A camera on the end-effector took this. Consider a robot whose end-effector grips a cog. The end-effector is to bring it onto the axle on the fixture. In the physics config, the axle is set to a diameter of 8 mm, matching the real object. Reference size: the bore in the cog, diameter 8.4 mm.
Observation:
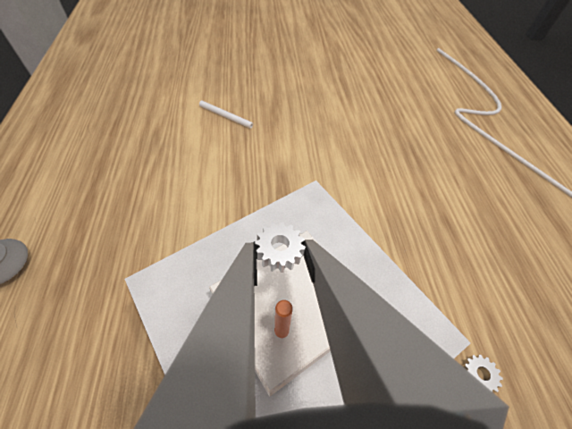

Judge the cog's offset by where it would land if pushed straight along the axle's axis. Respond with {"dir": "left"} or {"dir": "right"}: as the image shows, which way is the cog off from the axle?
{"dir": "left"}
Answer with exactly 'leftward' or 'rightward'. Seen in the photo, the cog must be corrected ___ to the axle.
rightward
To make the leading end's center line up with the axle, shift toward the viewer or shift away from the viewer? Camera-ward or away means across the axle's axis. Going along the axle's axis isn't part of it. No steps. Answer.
Toward
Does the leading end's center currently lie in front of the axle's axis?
No
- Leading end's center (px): (279, 250)
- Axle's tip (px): (284, 307)
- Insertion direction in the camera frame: [-0.02, 0.58, 0.82]
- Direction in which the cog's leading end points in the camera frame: [-0.06, 0.58, 0.81]
